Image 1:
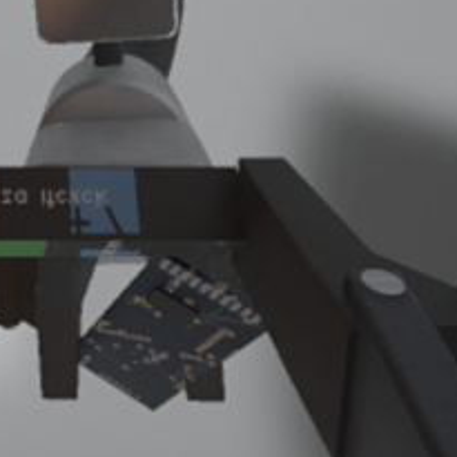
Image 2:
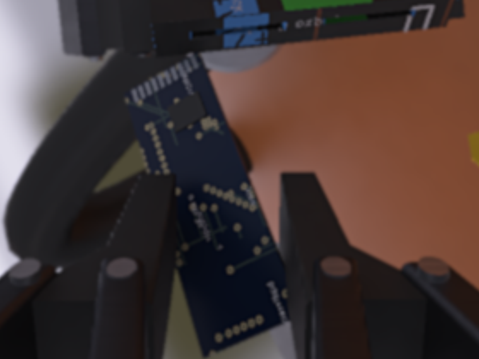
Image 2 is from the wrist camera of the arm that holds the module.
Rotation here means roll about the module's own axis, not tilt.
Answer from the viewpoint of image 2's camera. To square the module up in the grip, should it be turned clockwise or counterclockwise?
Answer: clockwise

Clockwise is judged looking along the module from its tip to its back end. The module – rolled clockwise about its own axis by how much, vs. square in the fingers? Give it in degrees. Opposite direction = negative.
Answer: +25

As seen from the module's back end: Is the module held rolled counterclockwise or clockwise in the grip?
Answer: counterclockwise

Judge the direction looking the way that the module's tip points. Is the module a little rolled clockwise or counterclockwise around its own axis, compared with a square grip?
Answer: counterclockwise
